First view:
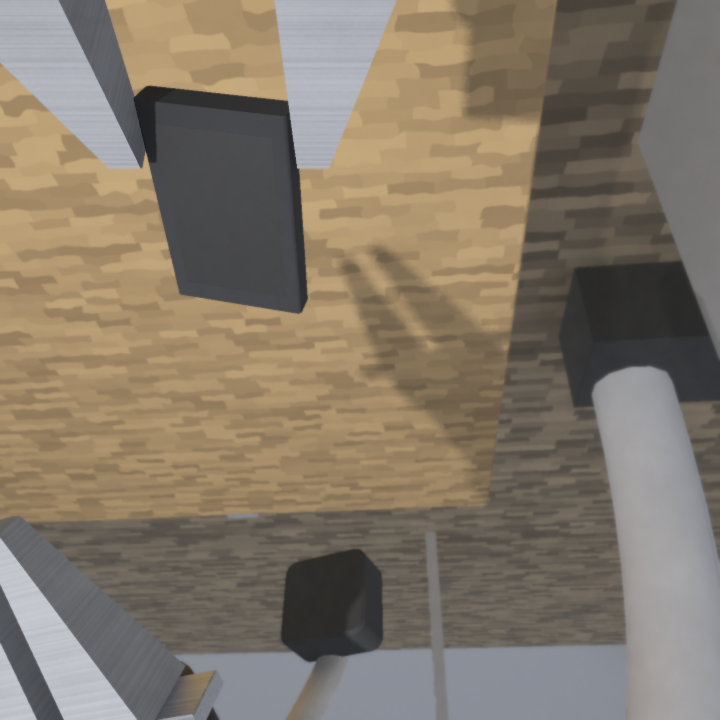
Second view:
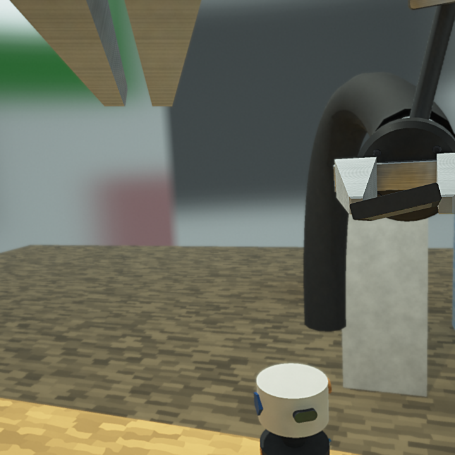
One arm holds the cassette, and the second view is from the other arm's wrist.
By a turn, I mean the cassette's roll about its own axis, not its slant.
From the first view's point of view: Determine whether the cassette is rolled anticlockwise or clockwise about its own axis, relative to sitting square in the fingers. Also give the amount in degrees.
14° clockwise

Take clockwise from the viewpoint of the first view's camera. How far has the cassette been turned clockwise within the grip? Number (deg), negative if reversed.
14

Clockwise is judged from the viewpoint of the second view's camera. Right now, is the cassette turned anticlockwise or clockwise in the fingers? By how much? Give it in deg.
14° anticlockwise

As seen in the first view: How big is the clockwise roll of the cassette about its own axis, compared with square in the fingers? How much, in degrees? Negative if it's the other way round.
14
